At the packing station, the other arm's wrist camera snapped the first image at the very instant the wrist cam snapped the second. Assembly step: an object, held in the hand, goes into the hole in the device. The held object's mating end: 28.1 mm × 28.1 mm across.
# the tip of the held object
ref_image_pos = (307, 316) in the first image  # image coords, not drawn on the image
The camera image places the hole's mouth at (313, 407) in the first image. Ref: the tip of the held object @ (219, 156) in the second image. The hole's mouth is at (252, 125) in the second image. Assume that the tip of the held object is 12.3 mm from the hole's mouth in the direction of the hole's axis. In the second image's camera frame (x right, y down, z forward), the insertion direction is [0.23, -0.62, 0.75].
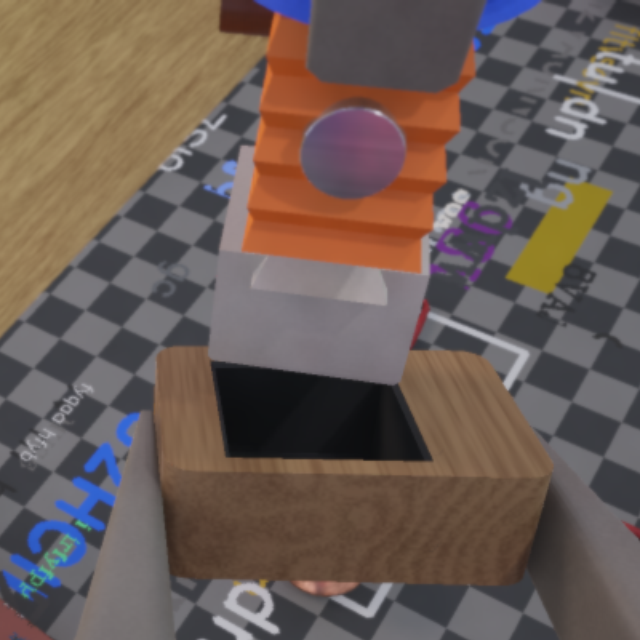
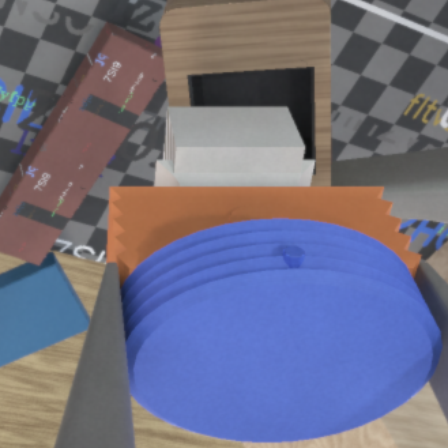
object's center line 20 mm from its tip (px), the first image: (327, 208)
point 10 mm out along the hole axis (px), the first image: (321, 350)
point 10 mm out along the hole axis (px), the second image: (250, 146)
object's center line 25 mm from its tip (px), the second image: (236, 212)
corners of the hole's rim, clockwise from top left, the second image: (190, 77), (310, 69), (312, 172), (200, 175)
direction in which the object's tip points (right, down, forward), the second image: [0.00, -0.60, 0.80]
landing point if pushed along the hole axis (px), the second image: (224, 131)
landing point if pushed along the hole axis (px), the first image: (298, 385)

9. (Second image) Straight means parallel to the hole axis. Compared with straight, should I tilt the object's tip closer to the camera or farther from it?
Closer to the camera.

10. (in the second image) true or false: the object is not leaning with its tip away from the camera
false

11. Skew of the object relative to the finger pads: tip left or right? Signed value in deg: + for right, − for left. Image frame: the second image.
0

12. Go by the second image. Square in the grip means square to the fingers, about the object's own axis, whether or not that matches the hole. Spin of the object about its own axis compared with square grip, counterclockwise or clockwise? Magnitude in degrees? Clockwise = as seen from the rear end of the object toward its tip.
0°

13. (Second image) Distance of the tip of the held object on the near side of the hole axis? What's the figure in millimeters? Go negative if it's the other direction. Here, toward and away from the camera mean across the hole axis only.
-3

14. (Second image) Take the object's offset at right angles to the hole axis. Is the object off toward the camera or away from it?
away

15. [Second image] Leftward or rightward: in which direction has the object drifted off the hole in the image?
Leftward

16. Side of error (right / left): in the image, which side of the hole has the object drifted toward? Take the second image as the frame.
Left

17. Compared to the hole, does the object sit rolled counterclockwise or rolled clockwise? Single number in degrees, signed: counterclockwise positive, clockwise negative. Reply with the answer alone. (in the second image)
-11

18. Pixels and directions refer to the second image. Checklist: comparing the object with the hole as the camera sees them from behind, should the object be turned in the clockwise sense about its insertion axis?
No

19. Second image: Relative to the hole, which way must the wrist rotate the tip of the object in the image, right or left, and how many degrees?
Right, 13 degrees

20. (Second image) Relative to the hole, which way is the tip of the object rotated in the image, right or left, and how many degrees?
Left, 13 degrees
